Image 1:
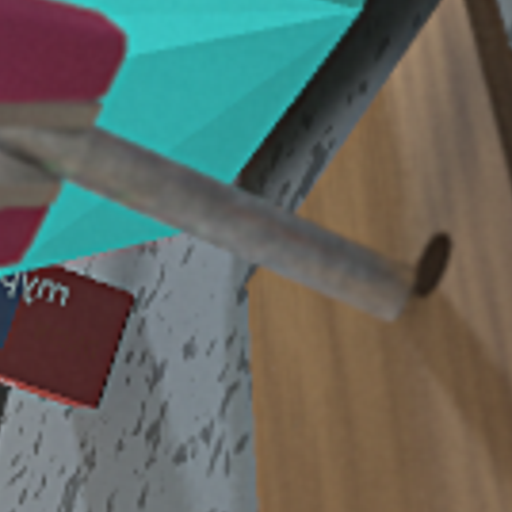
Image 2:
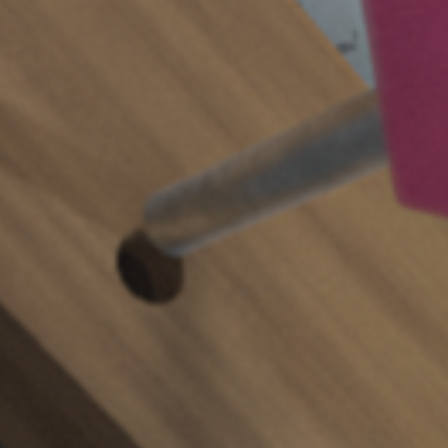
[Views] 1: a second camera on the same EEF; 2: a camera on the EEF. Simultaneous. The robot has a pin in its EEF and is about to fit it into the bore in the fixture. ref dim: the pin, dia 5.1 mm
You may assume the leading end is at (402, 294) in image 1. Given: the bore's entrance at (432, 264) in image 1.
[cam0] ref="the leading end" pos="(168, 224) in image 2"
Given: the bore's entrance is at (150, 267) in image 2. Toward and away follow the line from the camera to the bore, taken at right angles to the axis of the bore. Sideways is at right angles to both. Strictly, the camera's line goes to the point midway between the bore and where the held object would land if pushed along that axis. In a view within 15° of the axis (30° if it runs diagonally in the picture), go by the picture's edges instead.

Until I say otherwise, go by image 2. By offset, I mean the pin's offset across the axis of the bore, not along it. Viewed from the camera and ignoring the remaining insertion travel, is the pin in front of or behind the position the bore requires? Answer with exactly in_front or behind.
behind
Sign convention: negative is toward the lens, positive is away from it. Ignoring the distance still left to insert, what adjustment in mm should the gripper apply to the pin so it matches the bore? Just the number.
-2.7
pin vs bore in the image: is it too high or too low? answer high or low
high
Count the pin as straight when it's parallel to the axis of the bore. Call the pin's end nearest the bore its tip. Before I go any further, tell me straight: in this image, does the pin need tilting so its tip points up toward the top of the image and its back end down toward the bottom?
No
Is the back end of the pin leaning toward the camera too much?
No
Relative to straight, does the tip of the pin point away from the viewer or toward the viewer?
toward
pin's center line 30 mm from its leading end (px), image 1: (75, 150)
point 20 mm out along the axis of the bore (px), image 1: (219, 179)
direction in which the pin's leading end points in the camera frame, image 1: [0.89, 0.40, 0.20]
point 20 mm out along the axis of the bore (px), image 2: (307, 170)
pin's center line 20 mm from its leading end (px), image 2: (348, 141)
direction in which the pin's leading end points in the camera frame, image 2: [-0.71, 0.25, 0.66]
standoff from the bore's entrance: 1.3 mm
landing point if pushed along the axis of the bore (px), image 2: (160, 229)
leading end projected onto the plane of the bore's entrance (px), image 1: (415, 299)
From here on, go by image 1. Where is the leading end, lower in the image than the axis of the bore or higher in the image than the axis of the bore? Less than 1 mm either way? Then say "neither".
lower
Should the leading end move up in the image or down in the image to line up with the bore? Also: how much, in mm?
up, 3.3 mm
